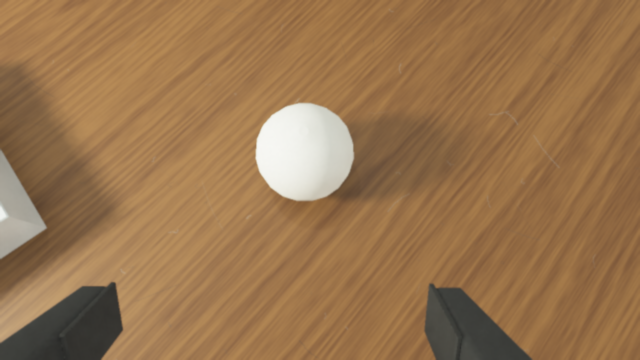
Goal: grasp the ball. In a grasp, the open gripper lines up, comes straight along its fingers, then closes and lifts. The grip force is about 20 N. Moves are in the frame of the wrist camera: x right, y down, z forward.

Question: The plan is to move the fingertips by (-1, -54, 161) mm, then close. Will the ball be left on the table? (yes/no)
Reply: no

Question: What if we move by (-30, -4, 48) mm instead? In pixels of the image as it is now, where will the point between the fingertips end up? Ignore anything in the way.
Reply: (206, 250)

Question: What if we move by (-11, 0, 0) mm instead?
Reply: (226, 306)

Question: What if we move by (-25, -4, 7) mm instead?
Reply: (180, 281)

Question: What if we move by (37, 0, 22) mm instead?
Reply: (409, 282)

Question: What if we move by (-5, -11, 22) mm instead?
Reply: (266, 244)

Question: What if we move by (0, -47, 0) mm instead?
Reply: (273, 105)
